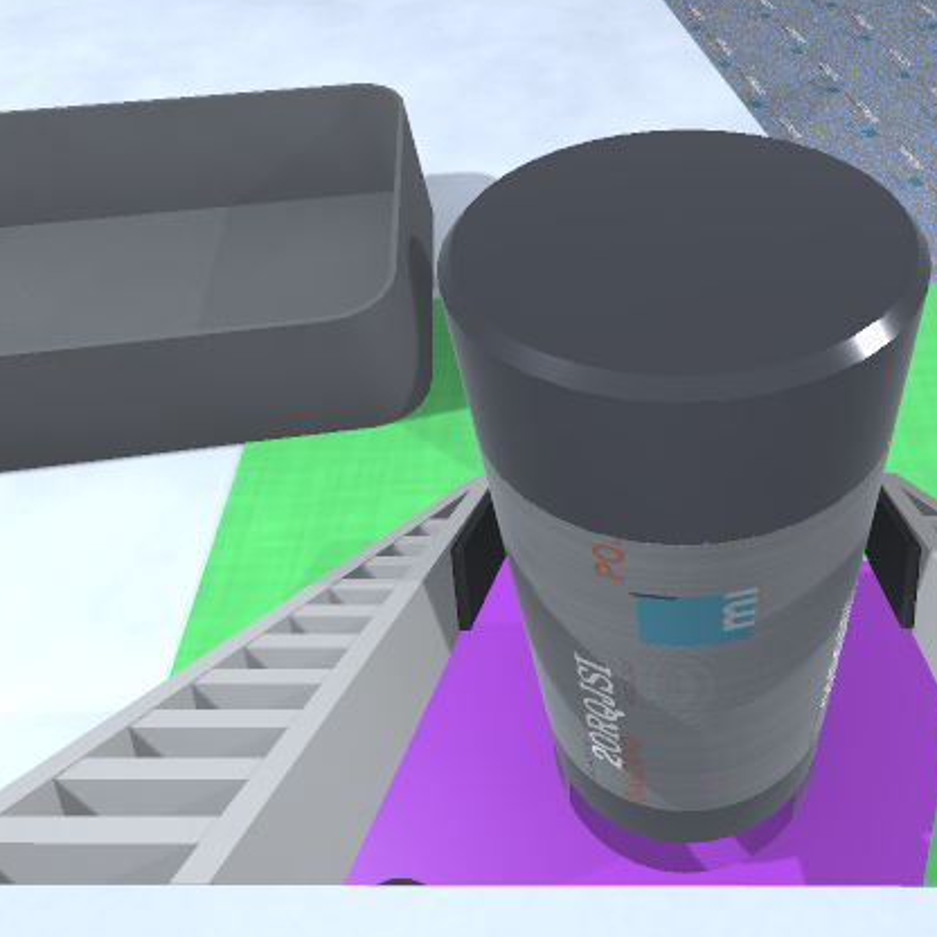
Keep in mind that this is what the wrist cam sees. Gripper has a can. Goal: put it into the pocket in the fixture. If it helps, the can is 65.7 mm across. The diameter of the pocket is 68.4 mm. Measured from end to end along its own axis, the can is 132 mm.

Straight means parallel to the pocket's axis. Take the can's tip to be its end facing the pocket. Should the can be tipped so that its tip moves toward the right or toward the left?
Its tip should move toward the left.
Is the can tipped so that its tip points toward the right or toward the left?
Its tip points toward the right.
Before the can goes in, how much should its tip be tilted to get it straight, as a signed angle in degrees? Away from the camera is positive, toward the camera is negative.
+7°
